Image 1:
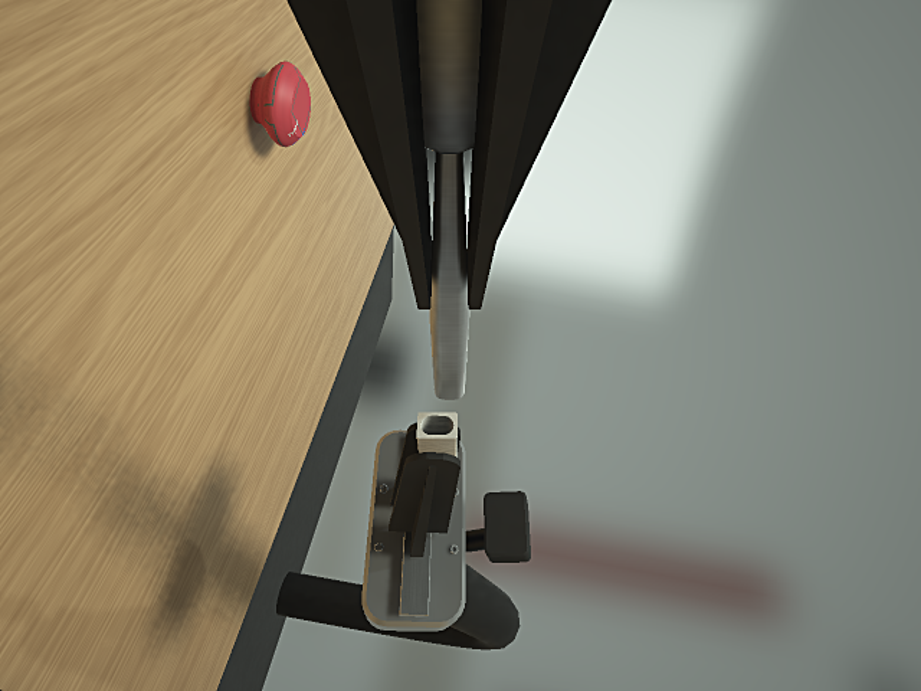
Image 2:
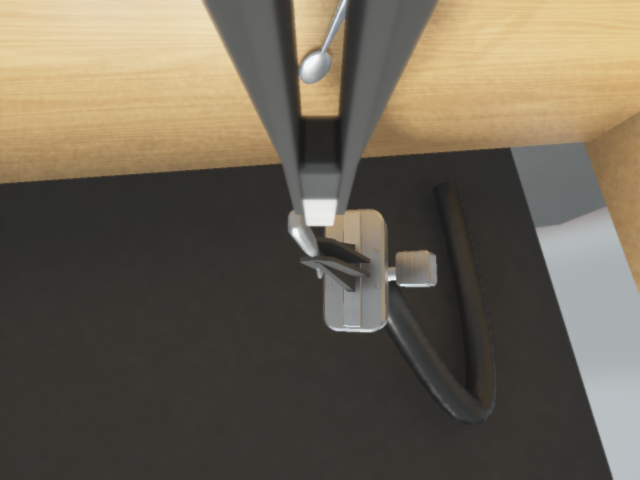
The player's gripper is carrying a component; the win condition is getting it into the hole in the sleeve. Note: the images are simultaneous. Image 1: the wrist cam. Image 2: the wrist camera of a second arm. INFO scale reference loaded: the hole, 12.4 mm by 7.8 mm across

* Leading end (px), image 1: (449, 394)
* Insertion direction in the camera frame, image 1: [-0.02, 0.53, 0.85]
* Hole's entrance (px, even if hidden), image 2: (320, 207)
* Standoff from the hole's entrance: 5 mm
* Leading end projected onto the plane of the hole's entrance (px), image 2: (294, 217)
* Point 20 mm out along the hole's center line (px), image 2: (320, 218)
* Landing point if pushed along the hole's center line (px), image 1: (449, 400)
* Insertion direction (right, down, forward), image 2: [0.00, -0.17, -0.98]
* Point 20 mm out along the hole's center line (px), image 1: (436, 401)
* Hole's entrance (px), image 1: (437, 425)
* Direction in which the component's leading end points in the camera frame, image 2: [-0.07, -0.17, -0.98]
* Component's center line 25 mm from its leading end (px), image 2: (302, 232)
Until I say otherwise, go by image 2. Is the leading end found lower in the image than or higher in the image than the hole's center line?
Lower
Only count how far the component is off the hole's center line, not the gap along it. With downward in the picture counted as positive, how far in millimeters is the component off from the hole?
+4 mm
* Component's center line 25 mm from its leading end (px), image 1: (449, 366)
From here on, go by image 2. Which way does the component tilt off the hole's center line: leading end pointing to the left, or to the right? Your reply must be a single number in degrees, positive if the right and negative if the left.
-4
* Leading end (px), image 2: (294, 220)
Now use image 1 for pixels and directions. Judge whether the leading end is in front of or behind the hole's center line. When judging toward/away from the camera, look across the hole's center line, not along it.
Behind
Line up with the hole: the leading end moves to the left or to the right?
Left
